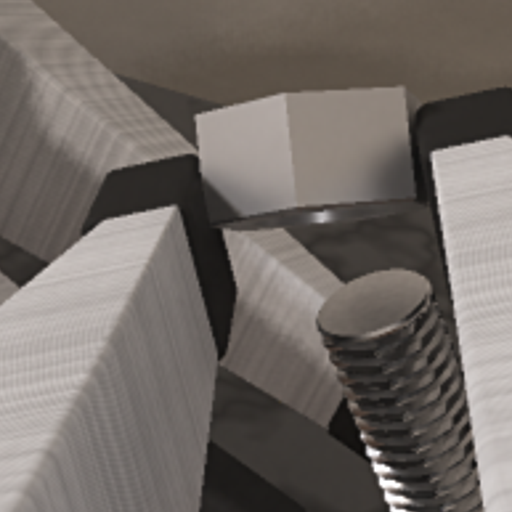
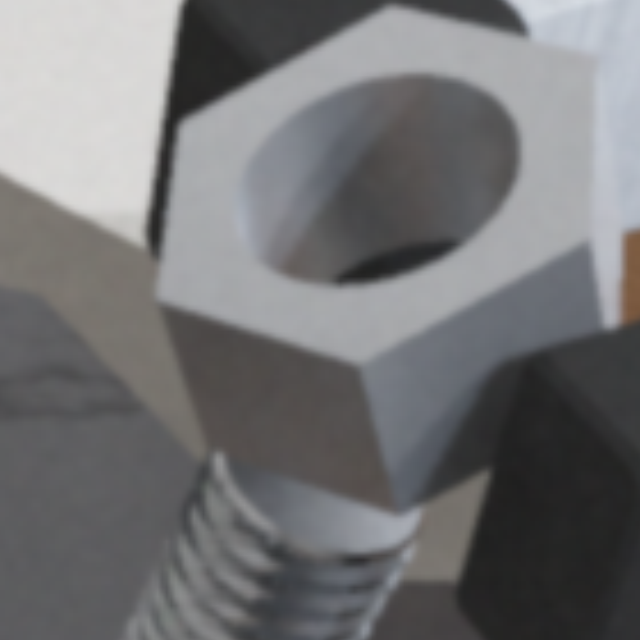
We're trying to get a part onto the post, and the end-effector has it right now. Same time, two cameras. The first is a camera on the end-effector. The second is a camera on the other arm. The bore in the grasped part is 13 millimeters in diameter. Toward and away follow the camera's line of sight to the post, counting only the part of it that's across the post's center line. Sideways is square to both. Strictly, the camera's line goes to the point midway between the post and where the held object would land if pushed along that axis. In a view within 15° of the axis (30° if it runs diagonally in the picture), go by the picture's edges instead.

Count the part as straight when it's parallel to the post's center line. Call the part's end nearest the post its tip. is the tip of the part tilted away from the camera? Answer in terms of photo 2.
yes
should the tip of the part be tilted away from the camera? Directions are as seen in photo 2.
no
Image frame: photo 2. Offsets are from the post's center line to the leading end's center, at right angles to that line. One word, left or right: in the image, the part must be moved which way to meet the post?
left
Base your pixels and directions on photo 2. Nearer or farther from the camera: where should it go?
farther
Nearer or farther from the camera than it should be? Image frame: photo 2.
nearer
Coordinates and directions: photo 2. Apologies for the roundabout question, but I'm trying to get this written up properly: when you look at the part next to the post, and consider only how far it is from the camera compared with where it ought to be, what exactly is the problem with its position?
It's too close to the camera
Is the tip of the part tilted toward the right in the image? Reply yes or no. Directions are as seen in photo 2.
yes
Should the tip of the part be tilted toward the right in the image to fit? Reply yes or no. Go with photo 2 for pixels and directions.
no
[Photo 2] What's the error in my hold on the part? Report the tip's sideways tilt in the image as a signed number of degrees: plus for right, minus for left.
29°
